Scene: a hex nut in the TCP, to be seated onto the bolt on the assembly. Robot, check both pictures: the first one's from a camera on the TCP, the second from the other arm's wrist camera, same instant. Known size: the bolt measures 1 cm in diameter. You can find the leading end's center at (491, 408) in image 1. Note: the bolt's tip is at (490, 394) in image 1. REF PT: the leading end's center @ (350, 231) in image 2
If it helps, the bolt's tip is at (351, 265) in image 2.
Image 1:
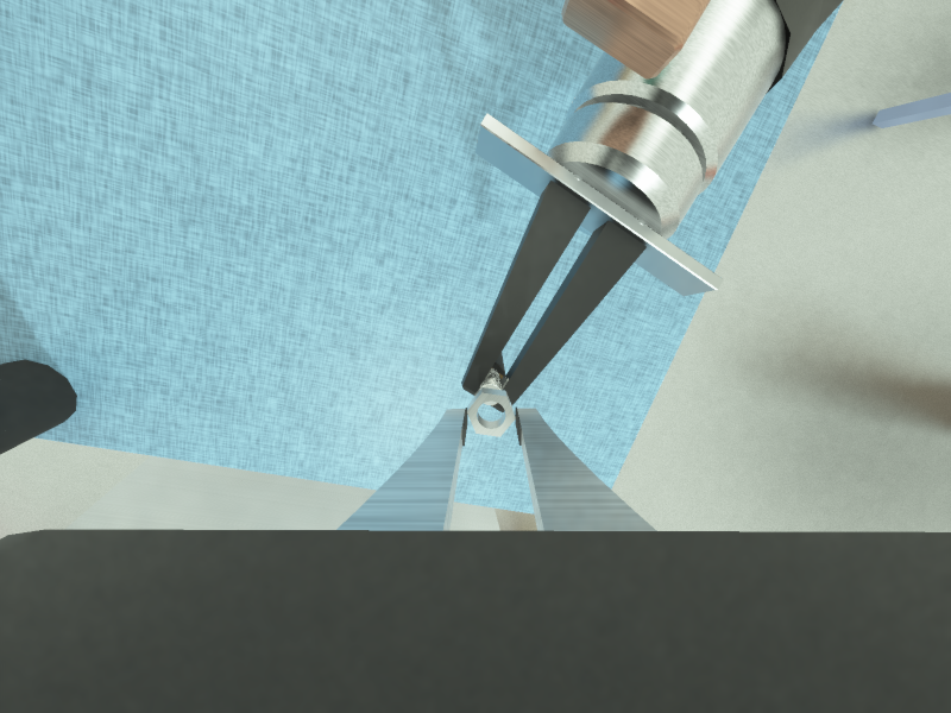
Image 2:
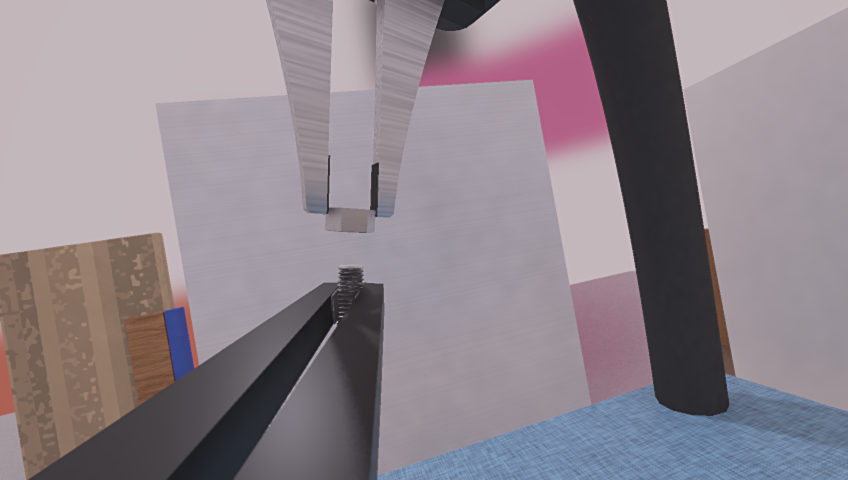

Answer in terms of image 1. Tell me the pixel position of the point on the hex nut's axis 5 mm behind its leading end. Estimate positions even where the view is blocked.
(491, 412)
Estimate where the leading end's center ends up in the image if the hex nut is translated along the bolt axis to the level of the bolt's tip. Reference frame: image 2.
(349, 265)
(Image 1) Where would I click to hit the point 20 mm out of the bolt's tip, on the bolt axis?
(490, 411)
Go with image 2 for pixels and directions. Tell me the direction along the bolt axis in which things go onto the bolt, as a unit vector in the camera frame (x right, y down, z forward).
[-0.03, 1.00, 0.01]
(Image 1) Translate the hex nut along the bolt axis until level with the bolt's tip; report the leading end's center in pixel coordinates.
(490, 398)
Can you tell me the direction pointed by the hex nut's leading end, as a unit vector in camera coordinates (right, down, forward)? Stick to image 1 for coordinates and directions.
[0.05, -0.19, 0.98]
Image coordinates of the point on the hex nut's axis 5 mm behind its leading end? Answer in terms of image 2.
(351, 218)
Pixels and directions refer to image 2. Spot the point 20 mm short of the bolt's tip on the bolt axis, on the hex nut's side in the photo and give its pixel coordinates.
(352, 211)
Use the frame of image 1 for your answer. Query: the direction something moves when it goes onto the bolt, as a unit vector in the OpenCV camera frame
[0.04, -0.23, 0.97]
